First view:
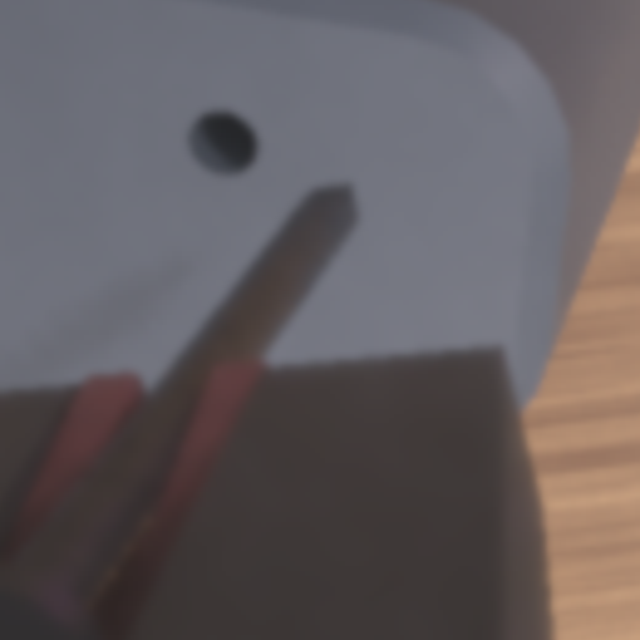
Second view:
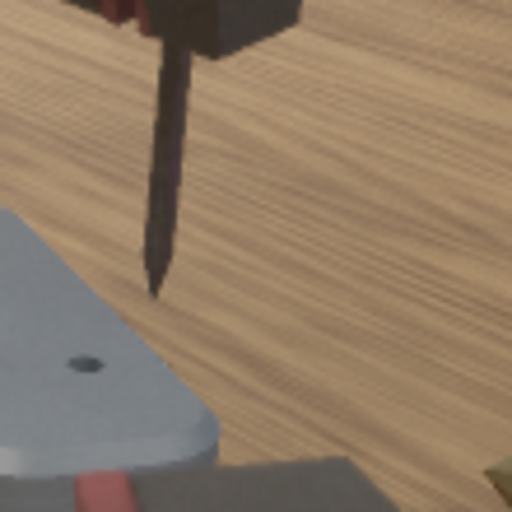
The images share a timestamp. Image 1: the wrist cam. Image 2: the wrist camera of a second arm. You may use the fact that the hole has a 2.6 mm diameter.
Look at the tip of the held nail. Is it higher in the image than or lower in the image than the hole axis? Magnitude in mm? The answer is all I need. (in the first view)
0 mm
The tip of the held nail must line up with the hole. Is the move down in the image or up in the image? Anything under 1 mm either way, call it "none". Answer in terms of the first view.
none
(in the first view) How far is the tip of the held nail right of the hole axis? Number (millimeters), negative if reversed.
6
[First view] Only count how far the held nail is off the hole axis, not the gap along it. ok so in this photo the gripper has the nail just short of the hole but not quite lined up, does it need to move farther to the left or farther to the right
farther to the left
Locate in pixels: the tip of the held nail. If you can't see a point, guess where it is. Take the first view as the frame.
x=349, y=186
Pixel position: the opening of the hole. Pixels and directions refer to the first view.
x=223, y=143
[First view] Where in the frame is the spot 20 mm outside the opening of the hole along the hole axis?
x=36, y=337
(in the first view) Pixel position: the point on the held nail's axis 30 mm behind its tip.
x=51, y=586
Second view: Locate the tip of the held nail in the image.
x=153, y=299
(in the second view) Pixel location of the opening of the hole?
x=85, y=364
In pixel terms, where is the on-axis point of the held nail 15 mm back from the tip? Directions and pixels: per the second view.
x=175, y=73
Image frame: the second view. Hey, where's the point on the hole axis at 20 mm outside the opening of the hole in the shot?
x=108, y=80
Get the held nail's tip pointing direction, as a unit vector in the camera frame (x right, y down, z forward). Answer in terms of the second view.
[-0.02, 0.87, 0.49]
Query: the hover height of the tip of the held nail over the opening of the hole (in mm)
7 mm
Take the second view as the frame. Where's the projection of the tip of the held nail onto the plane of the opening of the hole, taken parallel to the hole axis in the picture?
x=144, y=399
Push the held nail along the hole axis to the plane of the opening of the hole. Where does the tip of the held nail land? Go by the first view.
x=392, y=128
